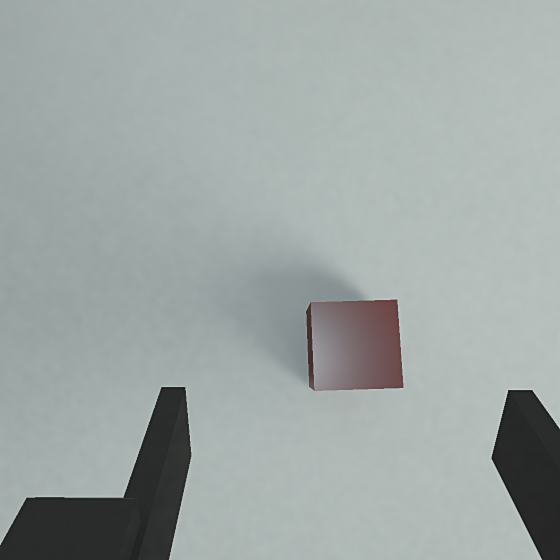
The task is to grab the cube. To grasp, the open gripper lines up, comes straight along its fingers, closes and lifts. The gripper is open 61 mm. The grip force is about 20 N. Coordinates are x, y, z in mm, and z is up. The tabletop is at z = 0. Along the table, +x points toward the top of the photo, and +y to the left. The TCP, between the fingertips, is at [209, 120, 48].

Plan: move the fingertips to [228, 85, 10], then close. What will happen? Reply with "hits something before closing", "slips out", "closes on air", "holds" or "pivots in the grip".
hits something before closing
